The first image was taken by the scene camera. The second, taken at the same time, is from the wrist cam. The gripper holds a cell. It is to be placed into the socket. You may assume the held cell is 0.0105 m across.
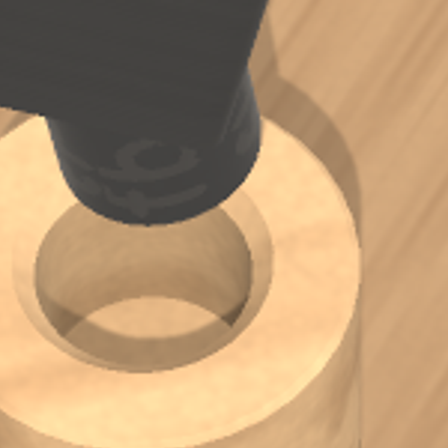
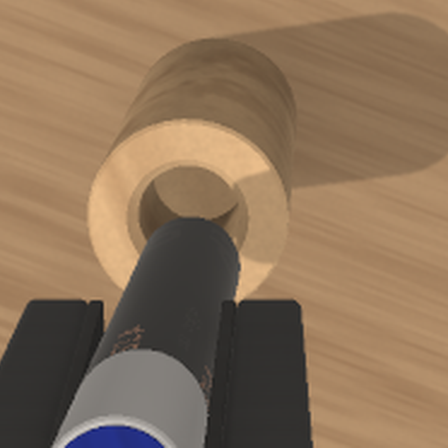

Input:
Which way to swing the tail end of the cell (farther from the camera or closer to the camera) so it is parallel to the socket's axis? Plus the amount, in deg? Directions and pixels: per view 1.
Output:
2 deg closer
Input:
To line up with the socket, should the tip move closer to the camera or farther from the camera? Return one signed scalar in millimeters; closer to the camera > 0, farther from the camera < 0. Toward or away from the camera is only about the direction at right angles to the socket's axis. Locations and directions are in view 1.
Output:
1.1
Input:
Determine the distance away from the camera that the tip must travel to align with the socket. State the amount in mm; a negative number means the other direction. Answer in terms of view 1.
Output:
-1.1
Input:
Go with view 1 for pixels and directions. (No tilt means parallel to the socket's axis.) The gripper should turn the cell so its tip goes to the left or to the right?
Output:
So the tip goes to the left.
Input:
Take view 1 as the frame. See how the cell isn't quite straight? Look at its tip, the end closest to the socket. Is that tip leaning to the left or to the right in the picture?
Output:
Right
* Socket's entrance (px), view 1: (142, 261)
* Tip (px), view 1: (160, 145)
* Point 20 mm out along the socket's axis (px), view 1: (127, 36)
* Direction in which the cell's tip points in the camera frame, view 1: [0.17, 0.61, 0.77]
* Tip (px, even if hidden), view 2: (190, 266)
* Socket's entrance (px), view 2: (187, 219)
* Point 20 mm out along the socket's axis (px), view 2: (162, 312)
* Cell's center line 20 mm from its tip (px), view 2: (163, 347)
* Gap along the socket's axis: 8.8 mm
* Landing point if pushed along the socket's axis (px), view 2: (200, 228)
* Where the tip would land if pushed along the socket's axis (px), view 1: (166, 241)
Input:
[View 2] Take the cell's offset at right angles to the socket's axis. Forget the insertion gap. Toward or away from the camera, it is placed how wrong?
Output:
Too far away from the camera
